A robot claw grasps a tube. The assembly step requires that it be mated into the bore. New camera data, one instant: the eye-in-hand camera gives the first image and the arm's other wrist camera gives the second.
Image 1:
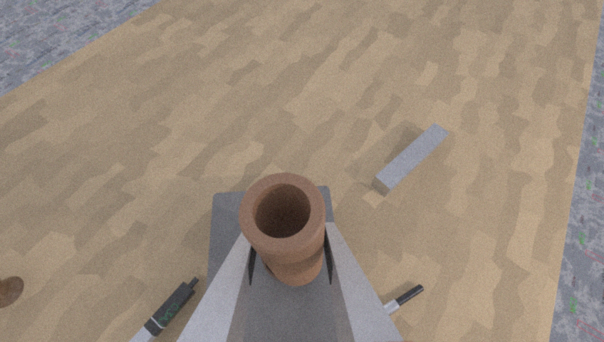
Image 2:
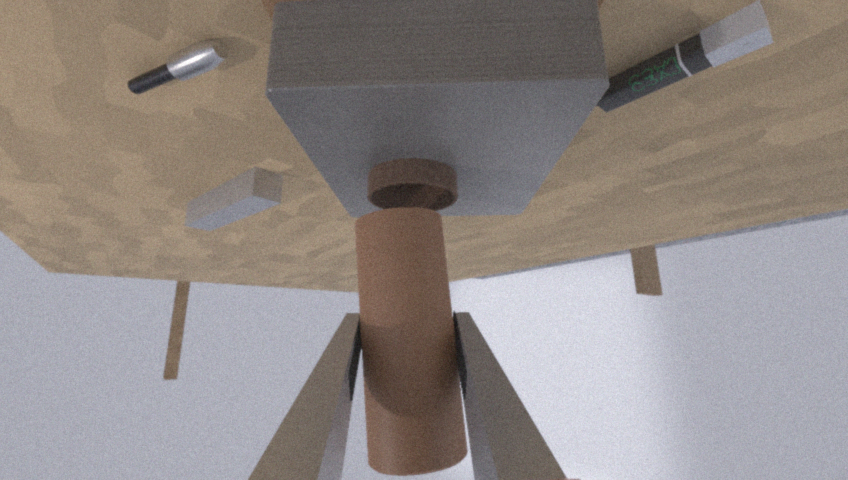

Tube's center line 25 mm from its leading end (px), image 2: (403, 276)
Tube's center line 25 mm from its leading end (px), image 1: (293, 249)
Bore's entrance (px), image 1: (287, 252)
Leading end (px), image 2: (398, 221)
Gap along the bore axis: 13.3 mm
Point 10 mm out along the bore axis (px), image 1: (287, 249)
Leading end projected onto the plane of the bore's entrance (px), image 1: (296, 261)

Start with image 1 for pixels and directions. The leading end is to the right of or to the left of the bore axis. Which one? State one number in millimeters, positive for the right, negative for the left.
6.7

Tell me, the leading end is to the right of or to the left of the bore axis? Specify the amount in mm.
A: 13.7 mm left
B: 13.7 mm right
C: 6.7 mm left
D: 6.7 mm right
D
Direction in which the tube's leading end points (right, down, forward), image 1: [0.05, 0.49, 0.87]

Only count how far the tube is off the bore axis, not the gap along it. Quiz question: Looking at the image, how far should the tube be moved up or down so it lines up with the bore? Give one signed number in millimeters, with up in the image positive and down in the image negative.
+7.4 mm
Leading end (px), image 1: (296, 258)

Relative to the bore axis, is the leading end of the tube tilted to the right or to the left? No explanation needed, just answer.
Right

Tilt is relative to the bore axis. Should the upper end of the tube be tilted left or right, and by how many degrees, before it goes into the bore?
Right, 5 degrees
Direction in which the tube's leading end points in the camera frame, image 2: [-0.10, -0.97, 0.24]
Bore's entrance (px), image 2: (412, 199)
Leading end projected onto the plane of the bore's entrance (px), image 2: (398, 193)

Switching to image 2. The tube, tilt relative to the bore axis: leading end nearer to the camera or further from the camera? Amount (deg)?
0°

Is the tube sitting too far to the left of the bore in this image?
Yes

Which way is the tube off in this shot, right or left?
It's off to the left.

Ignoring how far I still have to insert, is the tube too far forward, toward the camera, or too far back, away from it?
It's too far forward.

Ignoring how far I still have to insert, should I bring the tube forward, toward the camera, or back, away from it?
I should bring it back.
